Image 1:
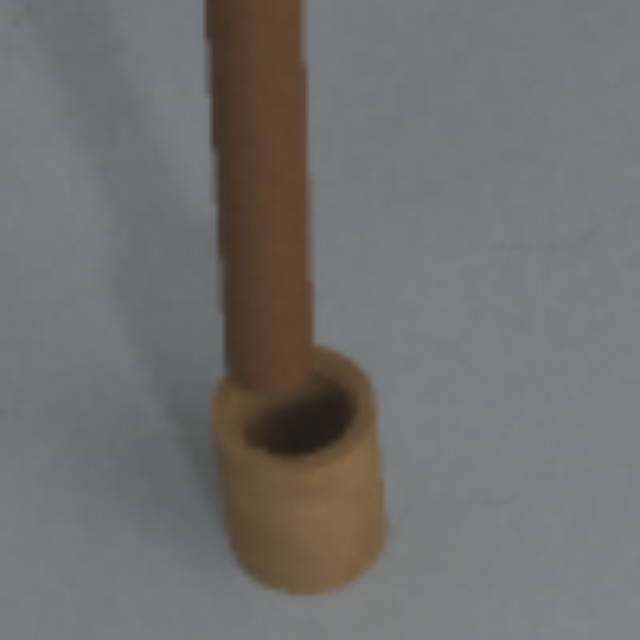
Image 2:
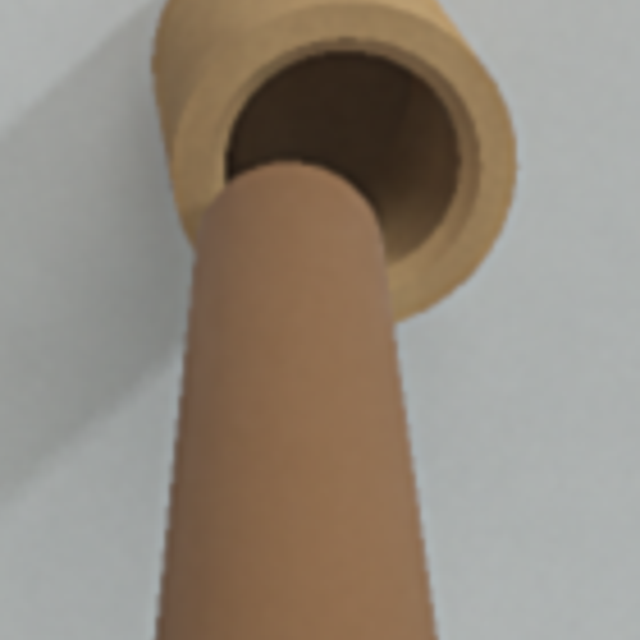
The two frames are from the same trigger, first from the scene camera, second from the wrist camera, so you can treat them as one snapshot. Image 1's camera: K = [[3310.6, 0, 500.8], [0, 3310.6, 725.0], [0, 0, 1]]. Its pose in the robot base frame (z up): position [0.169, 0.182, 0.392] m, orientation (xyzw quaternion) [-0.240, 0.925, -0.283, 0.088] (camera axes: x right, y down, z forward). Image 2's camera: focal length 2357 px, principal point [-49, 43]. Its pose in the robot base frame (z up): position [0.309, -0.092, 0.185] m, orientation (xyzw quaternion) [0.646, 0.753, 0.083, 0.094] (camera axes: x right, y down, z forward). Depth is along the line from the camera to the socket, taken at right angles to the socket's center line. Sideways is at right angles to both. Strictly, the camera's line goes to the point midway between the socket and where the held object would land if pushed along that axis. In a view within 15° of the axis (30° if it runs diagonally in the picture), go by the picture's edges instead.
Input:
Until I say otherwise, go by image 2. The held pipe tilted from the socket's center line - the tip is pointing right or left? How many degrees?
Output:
right, 5 degrees

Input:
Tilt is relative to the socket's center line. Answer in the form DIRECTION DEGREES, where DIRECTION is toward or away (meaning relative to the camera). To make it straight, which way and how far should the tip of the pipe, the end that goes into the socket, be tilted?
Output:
toward 3

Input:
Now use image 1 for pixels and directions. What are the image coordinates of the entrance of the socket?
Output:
[293, 407]

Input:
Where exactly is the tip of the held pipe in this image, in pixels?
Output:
[269, 364]

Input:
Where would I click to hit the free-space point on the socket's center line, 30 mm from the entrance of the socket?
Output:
[275, 264]

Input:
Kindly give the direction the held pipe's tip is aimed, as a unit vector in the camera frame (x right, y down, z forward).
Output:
[-0.02, 0.64, 0.77]

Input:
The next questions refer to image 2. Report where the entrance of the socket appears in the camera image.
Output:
[344, 170]

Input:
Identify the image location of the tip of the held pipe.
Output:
[288, 253]

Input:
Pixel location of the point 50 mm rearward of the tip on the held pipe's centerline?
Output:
[294, 589]

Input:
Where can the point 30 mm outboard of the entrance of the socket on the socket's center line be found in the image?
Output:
[412, 330]

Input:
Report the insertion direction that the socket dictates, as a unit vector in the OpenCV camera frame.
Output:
[0.03, -0.25, 0.97]

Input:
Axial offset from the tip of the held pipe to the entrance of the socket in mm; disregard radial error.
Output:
3 mm

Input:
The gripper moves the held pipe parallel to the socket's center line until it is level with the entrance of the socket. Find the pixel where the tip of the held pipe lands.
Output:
[284, 239]

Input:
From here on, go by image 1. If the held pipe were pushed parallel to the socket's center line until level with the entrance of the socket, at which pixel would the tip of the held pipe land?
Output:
[271, 378]

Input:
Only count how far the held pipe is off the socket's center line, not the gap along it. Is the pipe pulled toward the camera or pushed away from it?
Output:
pushed

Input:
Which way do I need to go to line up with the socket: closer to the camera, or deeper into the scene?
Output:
Closer to the camera.
